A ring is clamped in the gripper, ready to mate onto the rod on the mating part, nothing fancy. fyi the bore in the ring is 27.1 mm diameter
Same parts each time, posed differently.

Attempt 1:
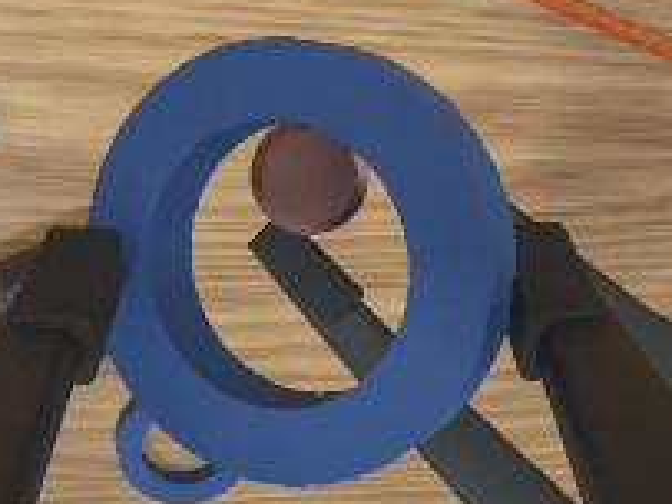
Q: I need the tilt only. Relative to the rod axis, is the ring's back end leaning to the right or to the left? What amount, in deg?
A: left, 26°

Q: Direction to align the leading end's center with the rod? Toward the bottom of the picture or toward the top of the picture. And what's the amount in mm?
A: up, 6.4 mm
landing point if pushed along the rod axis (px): [307, 226]

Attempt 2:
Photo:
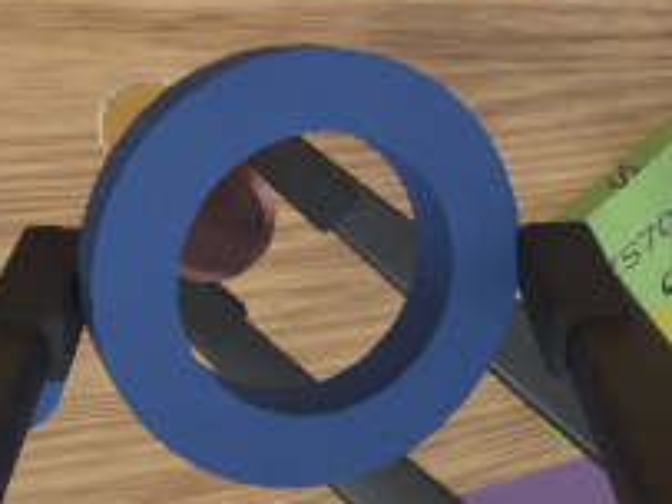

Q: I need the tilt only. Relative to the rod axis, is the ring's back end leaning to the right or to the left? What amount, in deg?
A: right, 7°

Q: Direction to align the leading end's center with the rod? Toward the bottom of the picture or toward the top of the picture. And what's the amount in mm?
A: down, 1.3 mm
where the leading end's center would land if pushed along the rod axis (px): [248, 209]

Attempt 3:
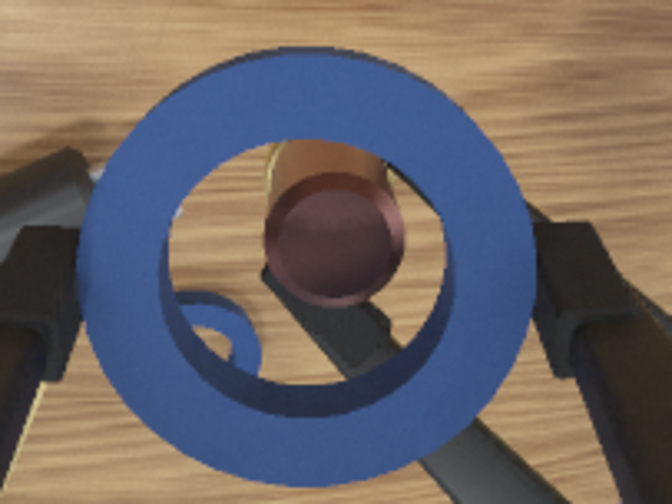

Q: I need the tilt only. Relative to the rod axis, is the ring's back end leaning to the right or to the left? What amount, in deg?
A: 0°

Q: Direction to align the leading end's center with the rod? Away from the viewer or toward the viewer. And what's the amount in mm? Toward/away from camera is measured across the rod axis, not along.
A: away, 2.0 mm
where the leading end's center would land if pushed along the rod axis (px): [306, 228]

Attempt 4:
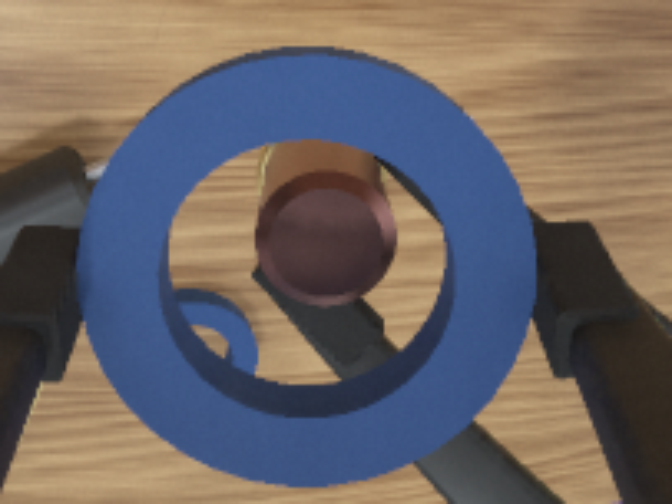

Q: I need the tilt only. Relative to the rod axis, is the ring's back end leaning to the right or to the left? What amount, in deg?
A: 0°

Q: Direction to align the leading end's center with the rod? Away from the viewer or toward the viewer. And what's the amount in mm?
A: away, 1.8 mm
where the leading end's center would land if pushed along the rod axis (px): [306, 228]

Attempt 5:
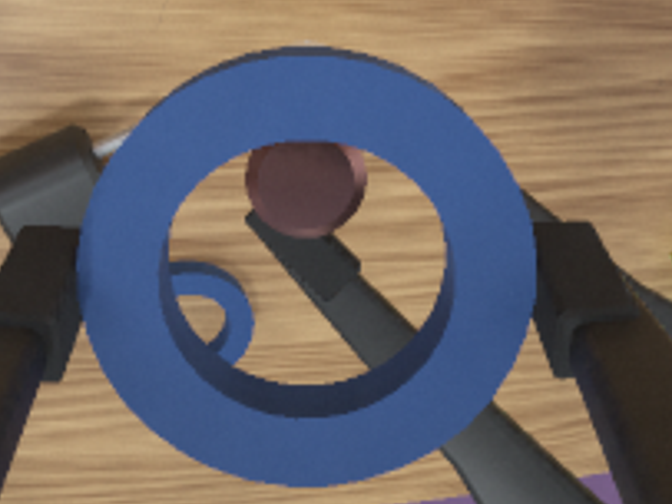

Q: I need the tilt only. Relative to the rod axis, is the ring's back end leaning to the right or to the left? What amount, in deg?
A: 0°

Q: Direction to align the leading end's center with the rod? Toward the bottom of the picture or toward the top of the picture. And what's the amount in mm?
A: 0.0 mm
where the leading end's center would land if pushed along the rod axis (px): [306, 182]

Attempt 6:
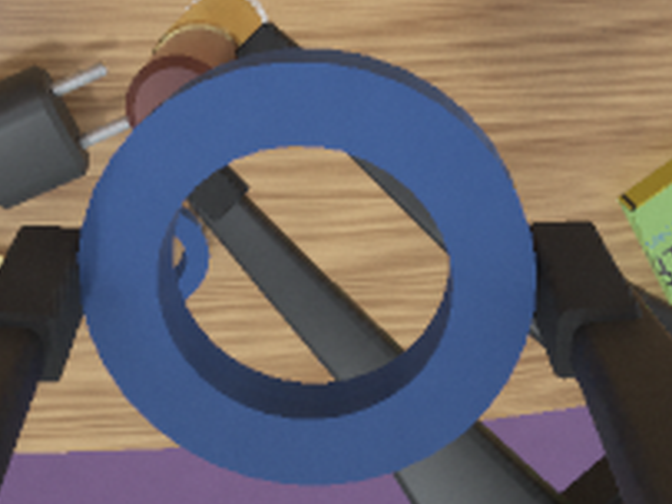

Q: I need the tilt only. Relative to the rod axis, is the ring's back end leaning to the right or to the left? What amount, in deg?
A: left, 4°

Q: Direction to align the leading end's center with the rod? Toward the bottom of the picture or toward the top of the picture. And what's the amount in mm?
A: up, 3.5 mm
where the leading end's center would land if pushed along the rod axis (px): [313, 134]

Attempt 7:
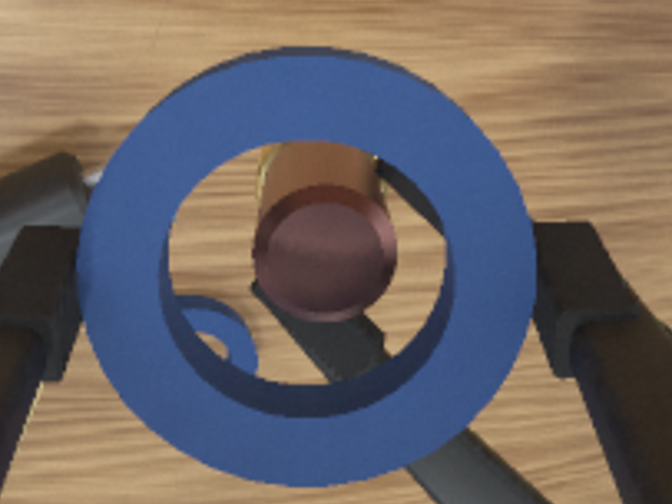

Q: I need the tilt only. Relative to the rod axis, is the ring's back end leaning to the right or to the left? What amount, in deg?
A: 0°

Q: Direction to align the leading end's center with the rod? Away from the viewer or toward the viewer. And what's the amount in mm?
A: away, 2.6 mm
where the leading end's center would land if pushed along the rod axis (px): [306, 236]
